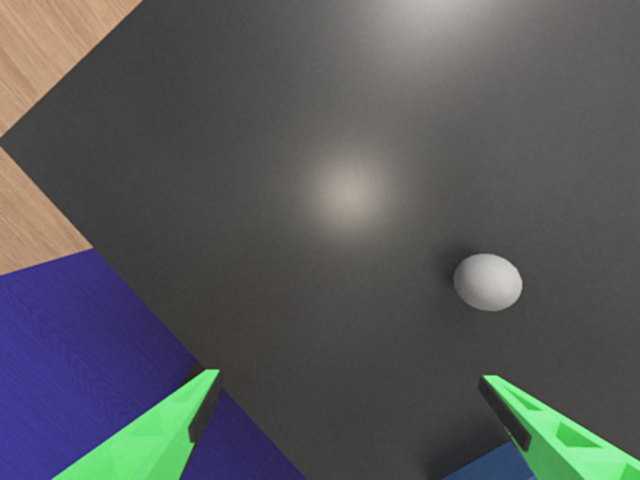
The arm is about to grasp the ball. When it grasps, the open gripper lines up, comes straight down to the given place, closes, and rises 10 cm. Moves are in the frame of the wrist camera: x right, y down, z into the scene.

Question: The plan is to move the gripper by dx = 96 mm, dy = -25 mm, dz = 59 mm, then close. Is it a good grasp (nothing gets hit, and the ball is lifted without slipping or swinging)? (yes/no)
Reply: yes

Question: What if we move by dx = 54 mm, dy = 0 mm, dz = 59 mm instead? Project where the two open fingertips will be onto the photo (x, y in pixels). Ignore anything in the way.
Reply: [347, 323] and [503, 326]

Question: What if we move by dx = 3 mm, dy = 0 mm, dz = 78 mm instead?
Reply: [271, 314] and [408, 316]

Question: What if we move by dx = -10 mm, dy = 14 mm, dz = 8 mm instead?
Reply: [207, 399] and [442, 404]

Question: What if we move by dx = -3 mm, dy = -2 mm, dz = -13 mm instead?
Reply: [197, 393] and [493, 400]

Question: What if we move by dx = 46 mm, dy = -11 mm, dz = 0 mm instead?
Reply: [343, 348] and [600, 353]

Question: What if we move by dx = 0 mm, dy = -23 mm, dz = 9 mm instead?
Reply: [231, 309] and [464, 313]
